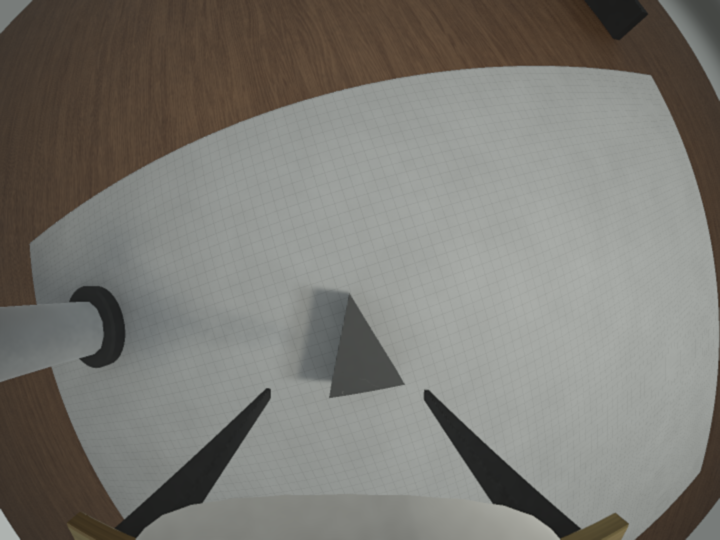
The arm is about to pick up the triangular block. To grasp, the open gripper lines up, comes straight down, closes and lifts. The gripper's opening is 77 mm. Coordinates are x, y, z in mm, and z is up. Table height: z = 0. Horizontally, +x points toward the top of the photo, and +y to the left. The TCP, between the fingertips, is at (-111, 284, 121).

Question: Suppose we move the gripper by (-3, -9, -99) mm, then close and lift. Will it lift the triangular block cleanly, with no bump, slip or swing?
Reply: Yes.

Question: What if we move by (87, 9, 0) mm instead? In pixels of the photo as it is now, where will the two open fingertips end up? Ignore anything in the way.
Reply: (251, 218) and (406, 219)

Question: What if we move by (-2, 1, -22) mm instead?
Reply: (278, 382) and (413, 383)

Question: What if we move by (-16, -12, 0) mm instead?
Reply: (296, 422) and (444, 420)

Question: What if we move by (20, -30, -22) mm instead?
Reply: (331, 346) and (465, 344)
